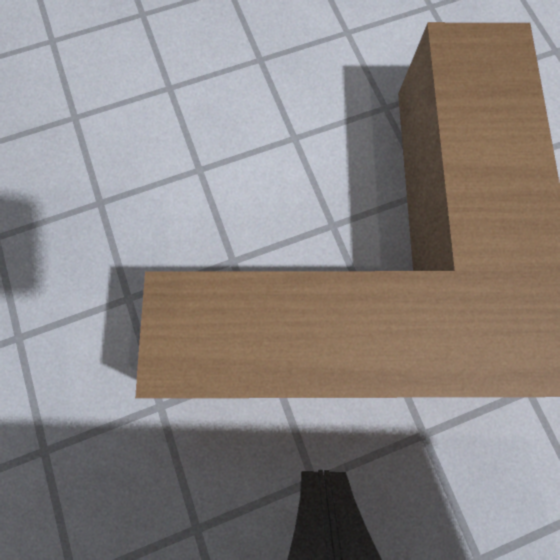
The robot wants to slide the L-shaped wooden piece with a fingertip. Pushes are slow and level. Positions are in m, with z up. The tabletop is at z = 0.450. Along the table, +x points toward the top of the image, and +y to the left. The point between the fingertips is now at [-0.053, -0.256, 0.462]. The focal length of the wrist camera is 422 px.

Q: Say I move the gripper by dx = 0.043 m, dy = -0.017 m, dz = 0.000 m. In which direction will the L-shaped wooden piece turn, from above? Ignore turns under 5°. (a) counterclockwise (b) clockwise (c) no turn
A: c

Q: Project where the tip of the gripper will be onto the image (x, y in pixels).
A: [387, 300]

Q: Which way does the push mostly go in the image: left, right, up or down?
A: up

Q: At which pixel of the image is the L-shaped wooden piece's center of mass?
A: [404, 262]
